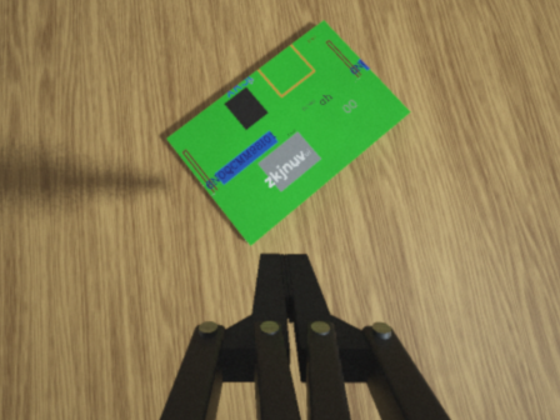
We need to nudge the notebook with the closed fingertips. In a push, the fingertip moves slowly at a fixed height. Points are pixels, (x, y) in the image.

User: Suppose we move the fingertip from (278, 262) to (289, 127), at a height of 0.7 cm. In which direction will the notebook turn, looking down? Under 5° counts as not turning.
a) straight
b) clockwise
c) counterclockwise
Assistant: b
